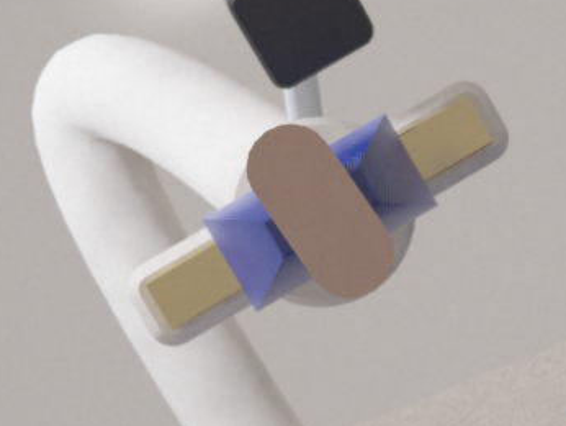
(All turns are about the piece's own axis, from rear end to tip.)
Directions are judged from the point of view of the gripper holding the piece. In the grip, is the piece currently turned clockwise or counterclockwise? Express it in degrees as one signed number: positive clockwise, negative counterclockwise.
4
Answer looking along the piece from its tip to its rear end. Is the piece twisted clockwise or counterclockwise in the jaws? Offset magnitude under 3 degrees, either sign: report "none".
counterclockwise
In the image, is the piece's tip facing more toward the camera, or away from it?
toward
